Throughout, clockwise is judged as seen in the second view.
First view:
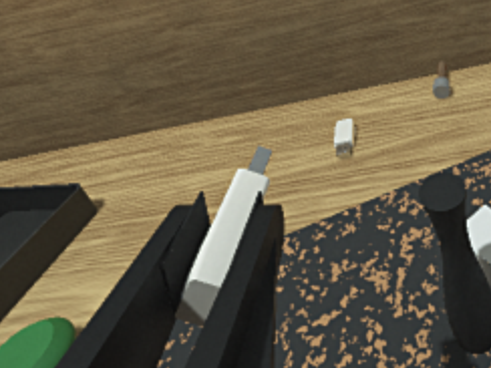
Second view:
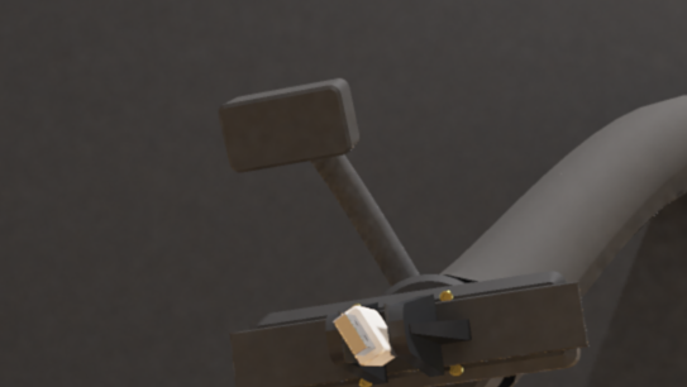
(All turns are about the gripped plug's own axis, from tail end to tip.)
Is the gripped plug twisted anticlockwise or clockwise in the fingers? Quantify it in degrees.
Anticlockwise, 26 deg
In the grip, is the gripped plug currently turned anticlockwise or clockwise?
Anticlockwise
